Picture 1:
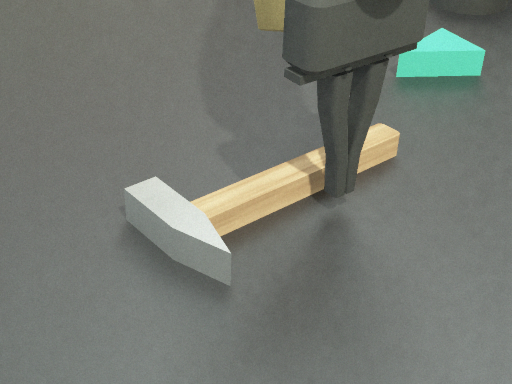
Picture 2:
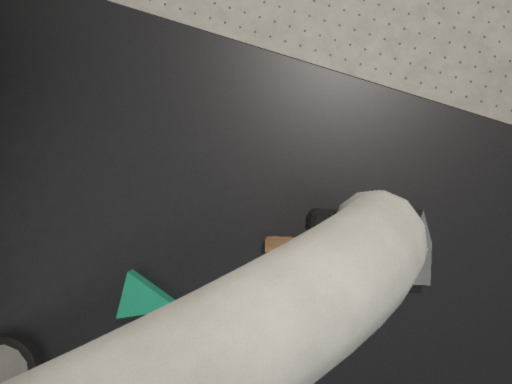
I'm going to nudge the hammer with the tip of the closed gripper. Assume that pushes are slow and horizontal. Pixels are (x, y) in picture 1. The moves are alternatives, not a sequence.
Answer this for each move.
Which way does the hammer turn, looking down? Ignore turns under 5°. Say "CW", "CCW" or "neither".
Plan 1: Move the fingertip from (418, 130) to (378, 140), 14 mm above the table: neither
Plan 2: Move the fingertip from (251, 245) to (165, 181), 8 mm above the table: CCW
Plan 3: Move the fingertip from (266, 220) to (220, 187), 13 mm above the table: CCW
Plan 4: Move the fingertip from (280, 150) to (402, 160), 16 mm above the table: CW
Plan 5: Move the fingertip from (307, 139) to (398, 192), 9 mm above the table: CW
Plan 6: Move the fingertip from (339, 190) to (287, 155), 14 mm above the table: CCW
